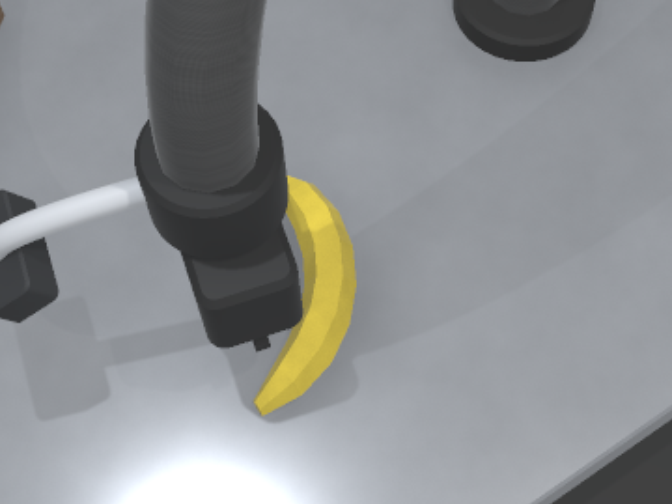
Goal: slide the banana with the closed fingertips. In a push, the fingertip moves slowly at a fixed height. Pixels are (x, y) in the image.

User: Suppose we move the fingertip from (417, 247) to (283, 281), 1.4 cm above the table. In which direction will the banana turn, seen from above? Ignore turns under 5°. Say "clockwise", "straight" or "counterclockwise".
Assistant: counterclockwise
